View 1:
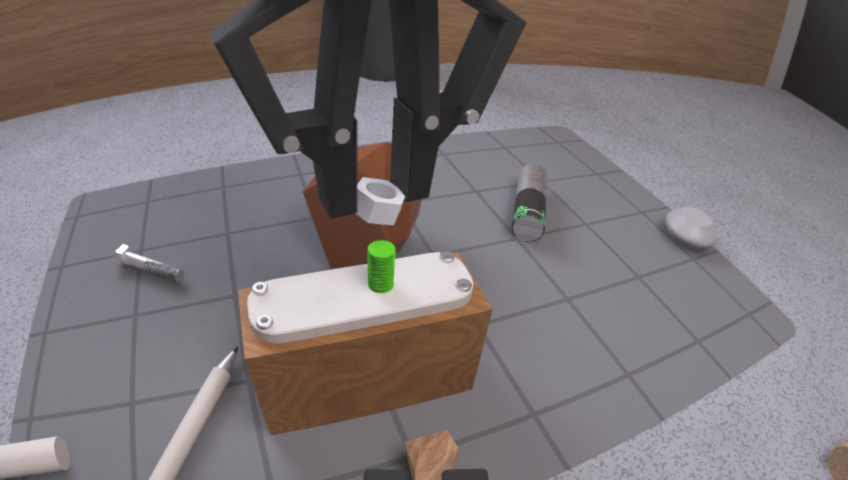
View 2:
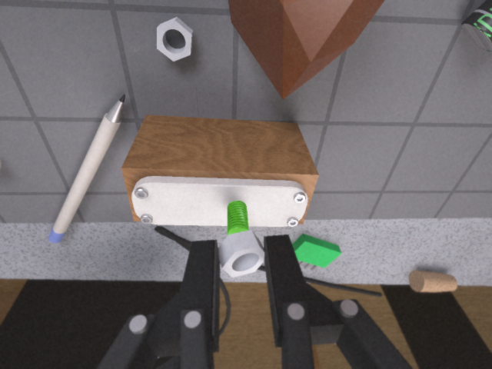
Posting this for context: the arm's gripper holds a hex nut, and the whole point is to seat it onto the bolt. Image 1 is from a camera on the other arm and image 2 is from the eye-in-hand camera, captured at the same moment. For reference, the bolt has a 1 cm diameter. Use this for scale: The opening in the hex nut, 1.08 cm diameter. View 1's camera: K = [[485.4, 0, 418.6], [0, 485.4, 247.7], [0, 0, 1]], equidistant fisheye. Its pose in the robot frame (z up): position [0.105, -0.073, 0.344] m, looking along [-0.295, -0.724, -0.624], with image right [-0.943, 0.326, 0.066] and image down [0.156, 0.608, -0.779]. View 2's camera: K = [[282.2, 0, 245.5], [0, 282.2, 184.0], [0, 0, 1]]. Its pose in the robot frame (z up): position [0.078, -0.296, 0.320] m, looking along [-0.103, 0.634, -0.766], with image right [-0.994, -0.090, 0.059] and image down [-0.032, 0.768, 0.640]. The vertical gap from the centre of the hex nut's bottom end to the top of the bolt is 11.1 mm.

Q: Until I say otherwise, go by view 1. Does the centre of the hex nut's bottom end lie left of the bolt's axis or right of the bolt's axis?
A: Left
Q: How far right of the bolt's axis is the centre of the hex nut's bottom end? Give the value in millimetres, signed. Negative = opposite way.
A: -2.7
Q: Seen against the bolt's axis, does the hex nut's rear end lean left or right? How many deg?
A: Right, 15°
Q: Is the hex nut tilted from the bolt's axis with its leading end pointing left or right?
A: Left
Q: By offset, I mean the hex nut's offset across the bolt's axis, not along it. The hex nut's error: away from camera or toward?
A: Away from the camera.
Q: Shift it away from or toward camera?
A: Toward
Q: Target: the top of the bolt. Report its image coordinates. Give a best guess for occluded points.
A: (381, 248)
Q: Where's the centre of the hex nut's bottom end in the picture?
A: (374, 211)
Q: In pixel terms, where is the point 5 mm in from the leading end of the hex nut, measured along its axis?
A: (378, 199)
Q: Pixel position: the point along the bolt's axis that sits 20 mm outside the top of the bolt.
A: (382, 200)
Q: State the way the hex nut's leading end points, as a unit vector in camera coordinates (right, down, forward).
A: [-0.32, 0.80, 0.51]
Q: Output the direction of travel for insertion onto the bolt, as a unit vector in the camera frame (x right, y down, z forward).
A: [-0.07, 0.78, 0.62]
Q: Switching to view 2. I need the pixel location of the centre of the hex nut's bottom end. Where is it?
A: (238, 245)
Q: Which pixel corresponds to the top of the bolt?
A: (238, 234)
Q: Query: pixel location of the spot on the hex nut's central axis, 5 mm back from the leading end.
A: (242, 255)
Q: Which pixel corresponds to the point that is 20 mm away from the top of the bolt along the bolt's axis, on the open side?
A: (240, 274)
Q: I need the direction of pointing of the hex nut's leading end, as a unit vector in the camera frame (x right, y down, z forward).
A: [-0.33, -0.61, 0.71]
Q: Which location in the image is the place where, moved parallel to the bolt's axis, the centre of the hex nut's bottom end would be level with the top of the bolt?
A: (237, 224)
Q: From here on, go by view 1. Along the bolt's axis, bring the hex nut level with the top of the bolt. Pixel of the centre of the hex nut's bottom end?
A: (374, 237)
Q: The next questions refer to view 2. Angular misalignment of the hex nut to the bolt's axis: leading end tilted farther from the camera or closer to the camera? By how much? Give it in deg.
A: Closer, 1°
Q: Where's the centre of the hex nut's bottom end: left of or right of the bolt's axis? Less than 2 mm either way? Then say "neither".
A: neither
